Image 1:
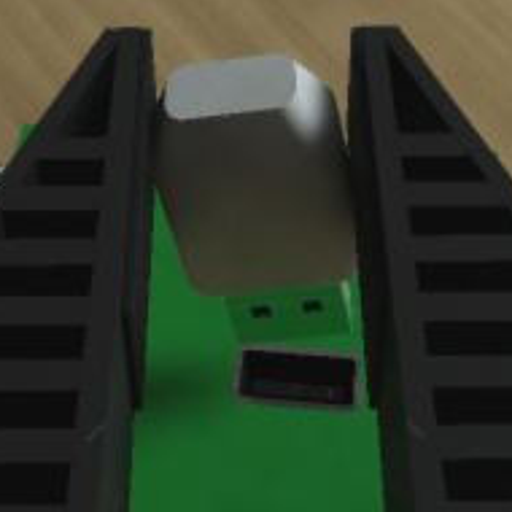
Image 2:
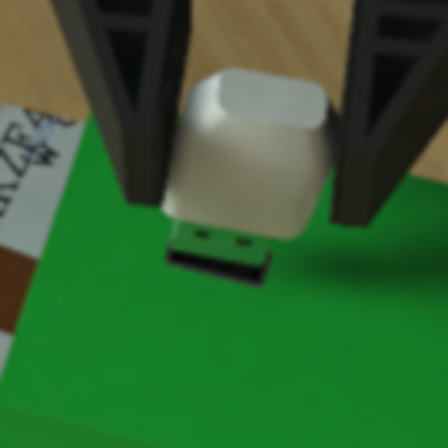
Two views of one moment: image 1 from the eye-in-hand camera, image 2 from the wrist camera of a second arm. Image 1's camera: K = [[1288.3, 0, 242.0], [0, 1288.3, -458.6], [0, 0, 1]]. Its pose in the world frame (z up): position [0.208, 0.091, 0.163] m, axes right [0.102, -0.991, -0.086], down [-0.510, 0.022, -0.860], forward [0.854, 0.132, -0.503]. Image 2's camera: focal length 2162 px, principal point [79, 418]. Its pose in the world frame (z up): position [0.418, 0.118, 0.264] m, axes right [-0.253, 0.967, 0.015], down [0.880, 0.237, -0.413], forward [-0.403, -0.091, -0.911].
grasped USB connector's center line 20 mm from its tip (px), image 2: [245, 168]

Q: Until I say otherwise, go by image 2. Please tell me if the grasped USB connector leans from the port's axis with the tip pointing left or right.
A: left

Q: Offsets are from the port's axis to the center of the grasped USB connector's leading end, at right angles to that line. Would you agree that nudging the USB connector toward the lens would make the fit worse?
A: Yes
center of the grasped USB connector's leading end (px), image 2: [218, 242]
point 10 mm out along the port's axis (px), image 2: [224, 219]
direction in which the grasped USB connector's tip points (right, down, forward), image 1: [0.18, 0.87, 0.47]
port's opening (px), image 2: [218, 257]
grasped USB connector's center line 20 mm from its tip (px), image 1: [262, 200]
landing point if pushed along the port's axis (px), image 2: [213, 270]
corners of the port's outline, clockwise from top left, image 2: [177, 230], [268, 253], [259, 284], [168, 260]

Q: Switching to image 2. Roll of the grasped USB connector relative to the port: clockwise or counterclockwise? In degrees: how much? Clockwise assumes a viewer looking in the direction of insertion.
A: 7.4 degrees counterclockwise

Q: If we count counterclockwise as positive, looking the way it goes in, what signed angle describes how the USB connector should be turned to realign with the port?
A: -7.4°

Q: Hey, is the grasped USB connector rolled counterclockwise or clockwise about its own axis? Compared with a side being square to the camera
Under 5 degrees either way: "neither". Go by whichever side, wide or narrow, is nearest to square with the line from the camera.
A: counterclockwise
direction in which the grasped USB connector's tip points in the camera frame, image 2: [-0.10, 0.36, 0.93]
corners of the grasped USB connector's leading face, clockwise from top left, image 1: [239, 304], [350, 292], [353, 335], [239, 347]
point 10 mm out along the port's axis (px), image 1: [291, 325]

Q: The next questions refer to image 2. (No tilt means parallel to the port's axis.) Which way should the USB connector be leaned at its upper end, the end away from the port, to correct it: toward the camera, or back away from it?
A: Back away from it
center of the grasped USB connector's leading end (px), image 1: [295, 319]
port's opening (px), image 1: [297, 377]
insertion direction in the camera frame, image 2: [-0.02, 0.41, 0.91]
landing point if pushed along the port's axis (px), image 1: [299, 357]
